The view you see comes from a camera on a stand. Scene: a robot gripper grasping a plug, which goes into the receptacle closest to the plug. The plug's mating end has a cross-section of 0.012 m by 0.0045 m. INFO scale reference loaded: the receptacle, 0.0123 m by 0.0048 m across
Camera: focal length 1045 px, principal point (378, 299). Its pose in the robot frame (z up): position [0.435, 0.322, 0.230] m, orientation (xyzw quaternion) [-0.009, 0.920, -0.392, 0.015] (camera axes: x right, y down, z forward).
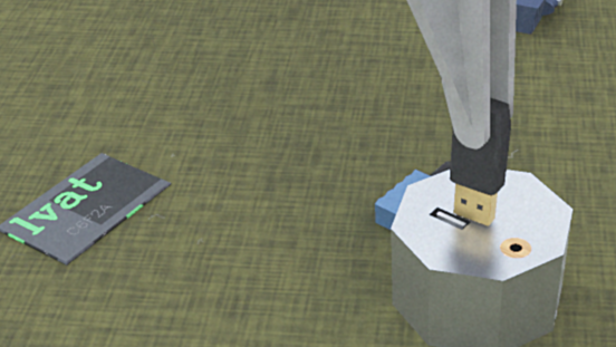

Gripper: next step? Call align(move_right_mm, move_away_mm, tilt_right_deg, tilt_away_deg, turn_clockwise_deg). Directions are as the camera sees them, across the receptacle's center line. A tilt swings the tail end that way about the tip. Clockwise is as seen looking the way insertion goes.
align(-7.2, -0.1, -2, -3, 5)

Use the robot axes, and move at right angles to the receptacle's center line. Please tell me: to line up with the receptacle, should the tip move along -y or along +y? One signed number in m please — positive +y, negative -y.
-0.0003

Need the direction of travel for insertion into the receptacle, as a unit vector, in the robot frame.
[0.00, 0.00, -1.00]

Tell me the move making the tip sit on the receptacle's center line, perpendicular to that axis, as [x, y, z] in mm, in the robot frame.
[7.2, -0.3, 0.0]

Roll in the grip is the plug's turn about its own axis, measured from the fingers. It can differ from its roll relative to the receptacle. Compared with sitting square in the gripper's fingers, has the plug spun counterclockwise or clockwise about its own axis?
counterclockwise

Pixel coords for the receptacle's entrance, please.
(449, 218)

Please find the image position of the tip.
(474, 216)

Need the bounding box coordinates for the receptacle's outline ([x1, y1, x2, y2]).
[428, 206, 471, 230]

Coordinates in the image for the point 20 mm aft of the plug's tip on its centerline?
(478, 159)

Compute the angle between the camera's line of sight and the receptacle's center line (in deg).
51 deg

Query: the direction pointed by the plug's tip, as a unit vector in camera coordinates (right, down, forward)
[-0.01, 0.76, 0.65]

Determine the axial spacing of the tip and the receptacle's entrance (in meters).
0.0010 m

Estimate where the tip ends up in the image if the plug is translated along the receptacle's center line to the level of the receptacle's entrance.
(473, 218)

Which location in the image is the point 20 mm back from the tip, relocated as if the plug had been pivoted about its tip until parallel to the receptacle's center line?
(477, 161)
